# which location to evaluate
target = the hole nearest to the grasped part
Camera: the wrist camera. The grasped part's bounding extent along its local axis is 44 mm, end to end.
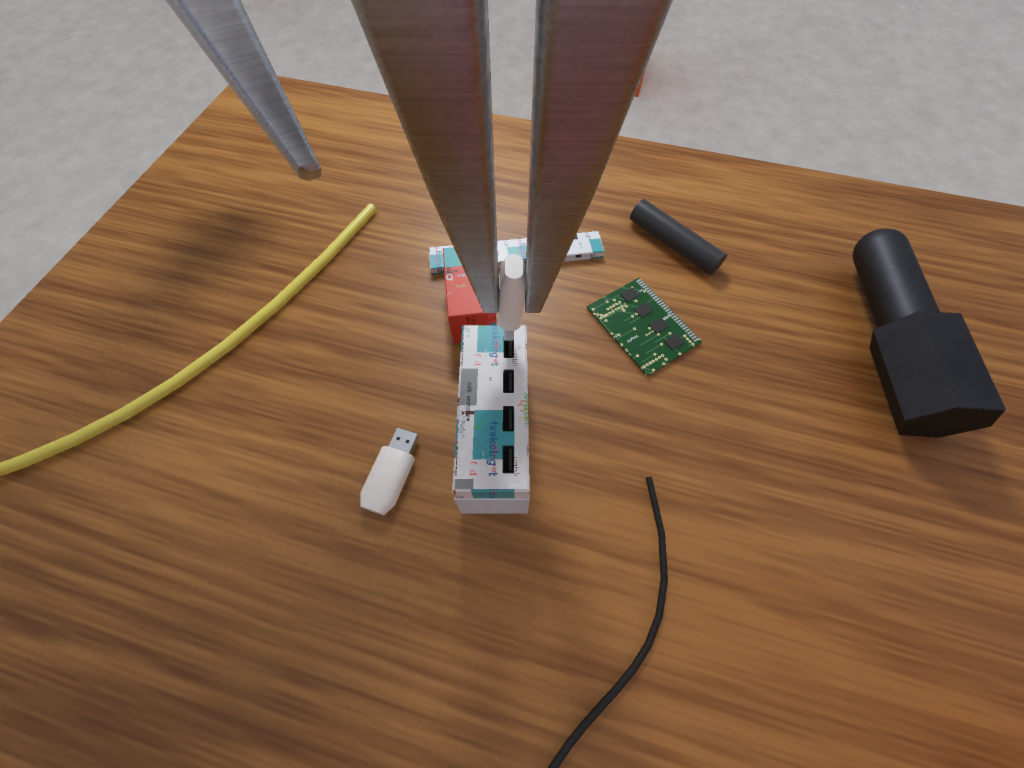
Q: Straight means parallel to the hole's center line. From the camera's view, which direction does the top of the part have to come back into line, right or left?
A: Left
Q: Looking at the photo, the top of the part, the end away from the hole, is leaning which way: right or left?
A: right
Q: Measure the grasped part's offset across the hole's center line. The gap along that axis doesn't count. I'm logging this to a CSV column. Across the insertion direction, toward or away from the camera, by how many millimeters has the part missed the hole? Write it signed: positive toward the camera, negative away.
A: -4.4
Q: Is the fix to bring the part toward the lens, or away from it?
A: Toward the lens, 4.4 mm.
